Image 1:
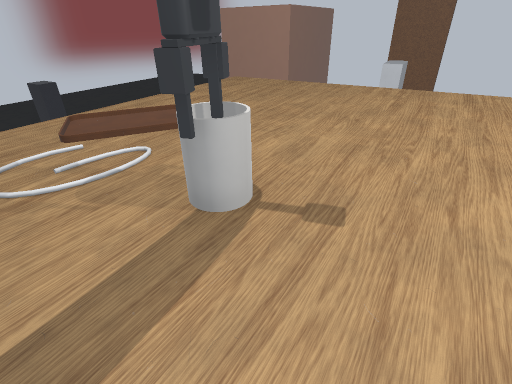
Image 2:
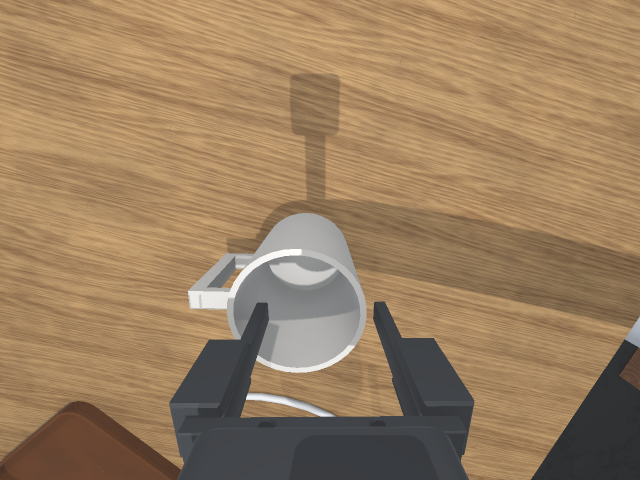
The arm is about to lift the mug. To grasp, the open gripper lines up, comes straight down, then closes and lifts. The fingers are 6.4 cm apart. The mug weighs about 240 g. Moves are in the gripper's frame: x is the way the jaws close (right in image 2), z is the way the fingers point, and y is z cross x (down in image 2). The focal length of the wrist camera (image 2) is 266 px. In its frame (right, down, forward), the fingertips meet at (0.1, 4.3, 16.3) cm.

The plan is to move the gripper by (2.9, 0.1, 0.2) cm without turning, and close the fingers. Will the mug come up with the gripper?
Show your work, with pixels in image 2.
Open fingertips: (316, 309) and (419, 309)
Their height above the table: 8.6 cm
Way in: clear.
The fingers overlap it by 1.7 cm from their tips.
Width at the pads: 0.6 cm
Once gripped, the pads press on it head-on.
Weight: about 240 g
Center of mass: (294, 273), 4.3 cm horizontally from the middle of where it's gripped
The pads can hold that.
Answer: Yes

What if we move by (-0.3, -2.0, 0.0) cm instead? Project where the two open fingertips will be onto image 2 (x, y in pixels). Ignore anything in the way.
(261, 281) and (369, 280)

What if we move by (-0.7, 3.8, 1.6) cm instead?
(266, 346) and (356, 345)

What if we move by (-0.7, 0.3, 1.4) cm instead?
(262, 303) and (358, 302)

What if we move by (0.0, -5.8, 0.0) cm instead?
(262, 217) and (378, 216)
